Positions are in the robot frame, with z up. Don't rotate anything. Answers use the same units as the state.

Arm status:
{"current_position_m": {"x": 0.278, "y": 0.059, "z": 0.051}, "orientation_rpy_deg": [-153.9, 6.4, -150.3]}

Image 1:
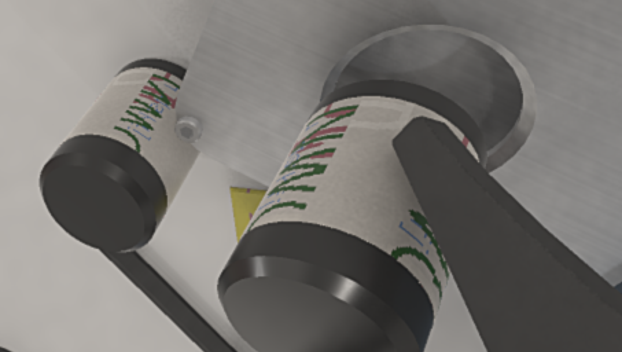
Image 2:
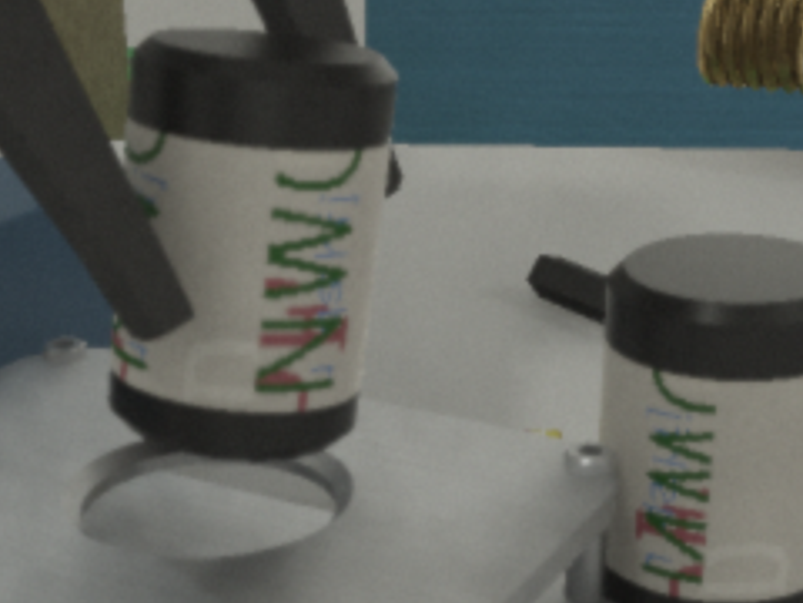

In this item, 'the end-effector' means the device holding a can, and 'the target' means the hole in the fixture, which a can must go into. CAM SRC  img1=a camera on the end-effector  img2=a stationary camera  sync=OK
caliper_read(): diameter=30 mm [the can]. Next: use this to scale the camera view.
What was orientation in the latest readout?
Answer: [-153.9, 6.4, -150.3]

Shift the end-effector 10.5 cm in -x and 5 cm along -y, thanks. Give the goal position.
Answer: {"x": 0.173, "y": 0.009, "z": 0.051}

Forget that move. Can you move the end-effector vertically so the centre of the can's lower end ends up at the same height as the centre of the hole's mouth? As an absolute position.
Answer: {"x": 0.278, "y": 0.059, "z": 0.042}
